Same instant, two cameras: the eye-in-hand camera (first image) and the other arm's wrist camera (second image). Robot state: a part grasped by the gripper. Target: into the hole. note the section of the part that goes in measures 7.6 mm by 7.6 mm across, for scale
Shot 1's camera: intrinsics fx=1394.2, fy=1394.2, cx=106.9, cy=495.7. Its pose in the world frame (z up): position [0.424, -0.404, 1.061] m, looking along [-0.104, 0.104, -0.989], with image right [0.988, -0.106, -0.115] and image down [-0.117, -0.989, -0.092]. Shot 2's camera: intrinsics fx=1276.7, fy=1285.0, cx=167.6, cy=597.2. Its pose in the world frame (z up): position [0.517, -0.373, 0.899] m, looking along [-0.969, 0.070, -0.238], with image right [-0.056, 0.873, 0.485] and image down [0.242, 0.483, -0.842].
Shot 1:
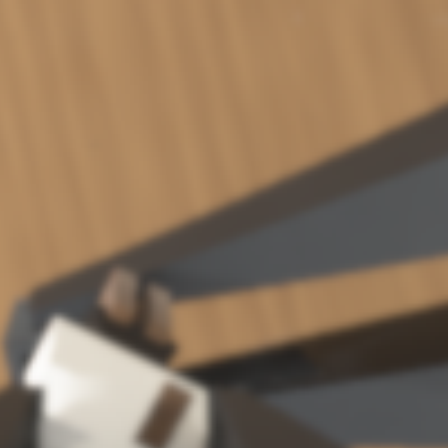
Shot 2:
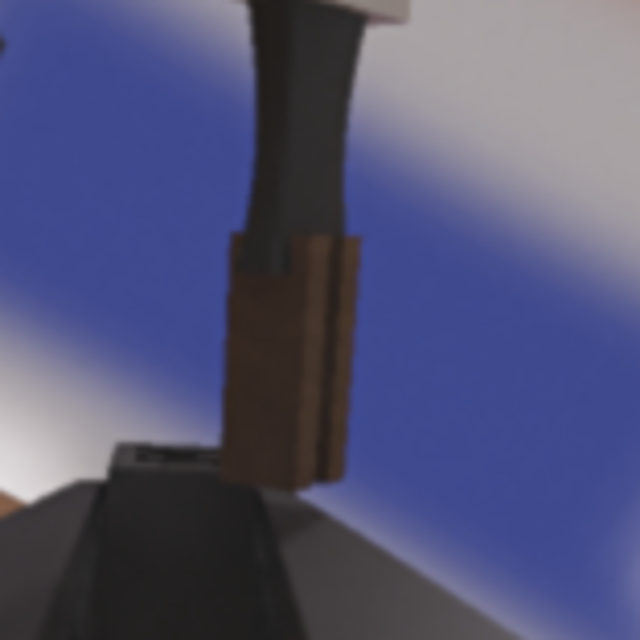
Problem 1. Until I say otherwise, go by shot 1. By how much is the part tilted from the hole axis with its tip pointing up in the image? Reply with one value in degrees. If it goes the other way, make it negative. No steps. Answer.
0
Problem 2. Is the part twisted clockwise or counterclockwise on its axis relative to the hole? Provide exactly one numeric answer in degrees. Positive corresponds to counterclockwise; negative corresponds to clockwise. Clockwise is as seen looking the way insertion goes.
-38
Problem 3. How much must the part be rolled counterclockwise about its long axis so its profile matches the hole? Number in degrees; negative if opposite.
+38
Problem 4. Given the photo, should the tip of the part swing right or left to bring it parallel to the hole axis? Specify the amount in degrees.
0°
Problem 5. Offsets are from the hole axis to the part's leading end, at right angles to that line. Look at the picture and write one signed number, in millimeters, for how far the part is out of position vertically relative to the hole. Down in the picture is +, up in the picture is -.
-10 mm
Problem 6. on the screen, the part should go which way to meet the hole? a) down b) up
a
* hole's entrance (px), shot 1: (59,381)
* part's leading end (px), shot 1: (129,305)
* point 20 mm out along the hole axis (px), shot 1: (52,429)
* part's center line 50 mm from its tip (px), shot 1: (126,430)
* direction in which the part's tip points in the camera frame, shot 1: [0.02, -0.36, 0.93]
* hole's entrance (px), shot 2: (181,455)
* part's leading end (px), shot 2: (282,481)
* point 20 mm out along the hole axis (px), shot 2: (191,226)
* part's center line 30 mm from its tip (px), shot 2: (304,93)
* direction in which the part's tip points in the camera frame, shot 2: [-0.03, 0.96, 0.28]
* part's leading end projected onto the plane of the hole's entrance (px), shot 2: (281,483)
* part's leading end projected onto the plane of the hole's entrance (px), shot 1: (129,304)
